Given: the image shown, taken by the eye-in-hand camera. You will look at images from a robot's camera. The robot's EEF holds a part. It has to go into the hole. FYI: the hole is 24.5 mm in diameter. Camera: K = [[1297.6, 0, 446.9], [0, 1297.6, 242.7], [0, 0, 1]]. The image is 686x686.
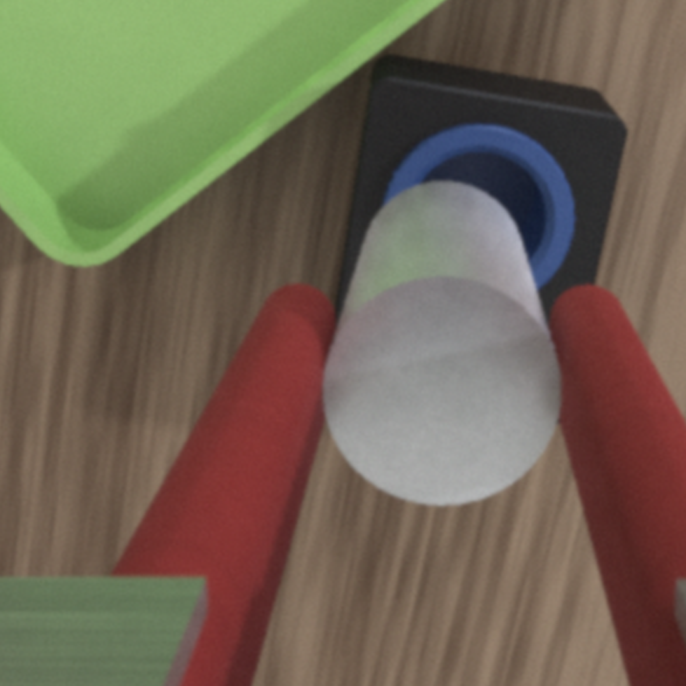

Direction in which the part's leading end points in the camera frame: [0.00, -0.19, 0.98]
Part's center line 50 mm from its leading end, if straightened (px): (455, 395)
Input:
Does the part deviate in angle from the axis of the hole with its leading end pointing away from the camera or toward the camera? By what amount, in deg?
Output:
Away, 6°
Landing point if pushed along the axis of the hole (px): (437, 199)
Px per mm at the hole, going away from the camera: 5.4
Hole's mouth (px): (478, 221)
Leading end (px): (442, 261)
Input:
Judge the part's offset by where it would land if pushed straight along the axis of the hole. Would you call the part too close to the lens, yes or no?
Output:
Yes
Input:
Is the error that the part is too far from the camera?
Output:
No
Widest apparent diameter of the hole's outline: 138 px
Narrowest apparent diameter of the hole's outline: 132 px
